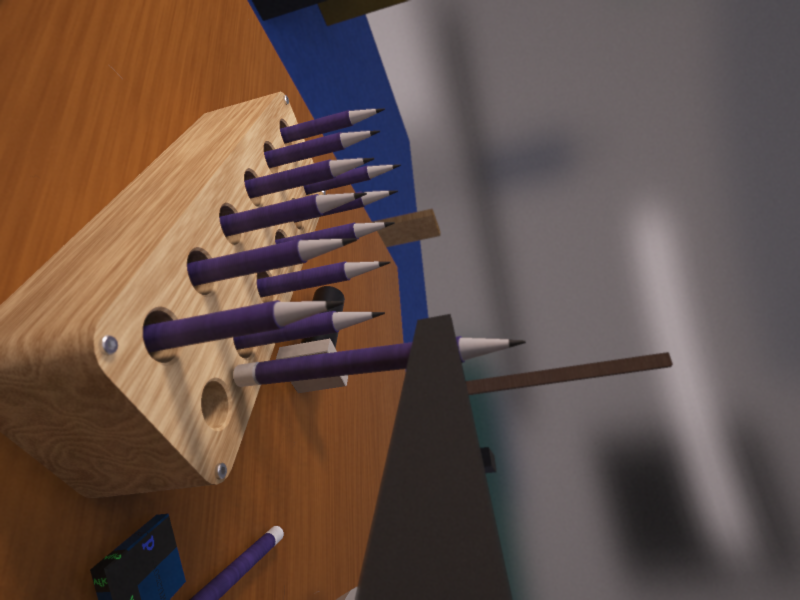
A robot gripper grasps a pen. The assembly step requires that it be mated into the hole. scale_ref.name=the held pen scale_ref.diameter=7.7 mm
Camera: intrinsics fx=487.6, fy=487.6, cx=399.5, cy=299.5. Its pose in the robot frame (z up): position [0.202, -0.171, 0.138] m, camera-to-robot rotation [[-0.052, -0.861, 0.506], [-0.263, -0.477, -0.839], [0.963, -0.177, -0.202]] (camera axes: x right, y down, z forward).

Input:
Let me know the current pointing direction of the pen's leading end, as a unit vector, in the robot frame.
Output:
[0.09, -0.11, -0.99]
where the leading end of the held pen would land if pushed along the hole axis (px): (233, 376)
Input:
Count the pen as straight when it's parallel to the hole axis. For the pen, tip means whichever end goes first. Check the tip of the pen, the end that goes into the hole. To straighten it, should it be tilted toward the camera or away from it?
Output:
Toward the camera
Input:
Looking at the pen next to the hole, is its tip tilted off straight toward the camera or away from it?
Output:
Its tip is tilted off away from the camera.
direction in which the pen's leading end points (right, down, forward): [-0.93, 0.15, 0.33]
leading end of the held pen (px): (238, 375)
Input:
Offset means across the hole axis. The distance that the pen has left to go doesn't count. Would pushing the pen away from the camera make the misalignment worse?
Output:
Yes
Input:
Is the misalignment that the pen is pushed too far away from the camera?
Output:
Yes
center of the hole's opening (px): (217, 404)
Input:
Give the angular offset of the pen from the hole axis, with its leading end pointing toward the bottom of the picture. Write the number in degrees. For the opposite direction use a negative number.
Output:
-2.2
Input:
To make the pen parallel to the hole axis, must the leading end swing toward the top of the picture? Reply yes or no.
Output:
no
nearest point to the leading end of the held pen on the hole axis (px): (222, 403)
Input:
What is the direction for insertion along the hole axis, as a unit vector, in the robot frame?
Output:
[0.00, 0.00, -1.00]
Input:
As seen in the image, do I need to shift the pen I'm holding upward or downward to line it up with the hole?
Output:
downward
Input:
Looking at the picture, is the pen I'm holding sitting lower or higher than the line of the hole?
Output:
higher
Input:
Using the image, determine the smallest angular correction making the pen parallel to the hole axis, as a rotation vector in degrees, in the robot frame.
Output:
[6, 5, 0]
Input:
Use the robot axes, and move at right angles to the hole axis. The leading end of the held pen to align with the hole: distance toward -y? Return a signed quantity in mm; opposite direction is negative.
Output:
-6.9
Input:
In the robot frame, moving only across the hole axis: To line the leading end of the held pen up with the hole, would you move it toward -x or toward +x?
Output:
-x
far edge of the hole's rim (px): (230, 401)
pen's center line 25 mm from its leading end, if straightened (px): (305, 365)
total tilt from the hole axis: 7.9°
